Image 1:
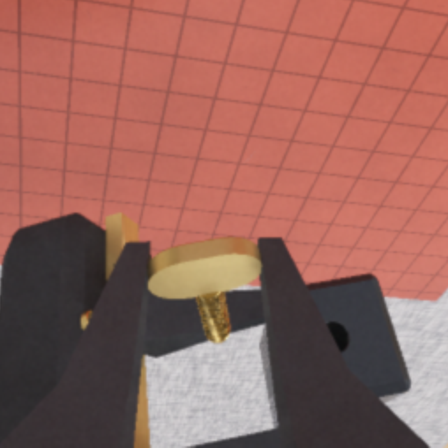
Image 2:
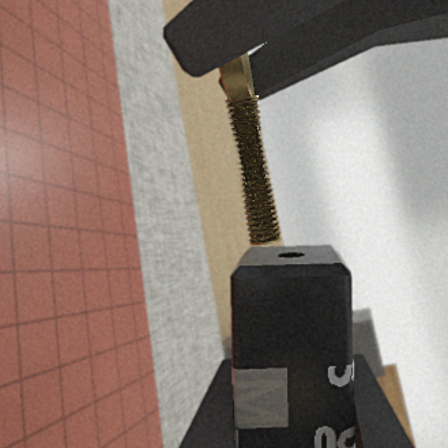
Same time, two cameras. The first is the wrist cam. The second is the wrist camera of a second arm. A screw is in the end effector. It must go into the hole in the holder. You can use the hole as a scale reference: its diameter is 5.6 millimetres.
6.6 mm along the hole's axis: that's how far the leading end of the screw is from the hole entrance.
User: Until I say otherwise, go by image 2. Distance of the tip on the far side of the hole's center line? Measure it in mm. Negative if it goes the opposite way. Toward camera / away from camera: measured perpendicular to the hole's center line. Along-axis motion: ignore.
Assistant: -23.4
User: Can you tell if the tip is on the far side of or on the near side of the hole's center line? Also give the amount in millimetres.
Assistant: Near side, 23.4 mm
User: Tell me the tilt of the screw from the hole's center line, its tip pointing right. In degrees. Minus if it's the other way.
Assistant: 8
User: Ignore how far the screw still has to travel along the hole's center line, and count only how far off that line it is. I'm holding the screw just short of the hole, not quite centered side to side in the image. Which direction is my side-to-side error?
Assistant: Leftward.
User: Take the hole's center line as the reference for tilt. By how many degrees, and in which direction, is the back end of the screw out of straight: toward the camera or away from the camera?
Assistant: 3°, toward the camera
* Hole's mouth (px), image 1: [335, 336]
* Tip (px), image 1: [217, 330]
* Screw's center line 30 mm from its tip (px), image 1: [202, 259]
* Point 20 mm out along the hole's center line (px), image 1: [353, 311]
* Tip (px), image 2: [266, 241]
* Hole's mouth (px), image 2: [290, 254]
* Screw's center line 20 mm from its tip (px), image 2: [242, 104]
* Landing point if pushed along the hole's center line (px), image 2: [267, 286]
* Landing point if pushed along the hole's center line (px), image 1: [217, 337]
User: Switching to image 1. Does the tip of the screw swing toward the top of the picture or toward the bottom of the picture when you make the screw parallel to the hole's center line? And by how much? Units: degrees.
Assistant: Up, 7°
